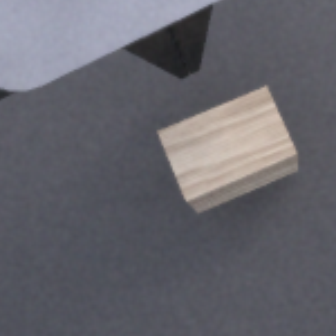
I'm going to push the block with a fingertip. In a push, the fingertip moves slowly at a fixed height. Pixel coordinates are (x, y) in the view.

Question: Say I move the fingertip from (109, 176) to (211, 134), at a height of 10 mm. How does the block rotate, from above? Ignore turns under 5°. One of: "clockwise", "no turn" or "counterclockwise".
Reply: clockwise

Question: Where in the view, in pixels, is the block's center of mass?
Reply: (231, 152)

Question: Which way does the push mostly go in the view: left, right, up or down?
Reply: right
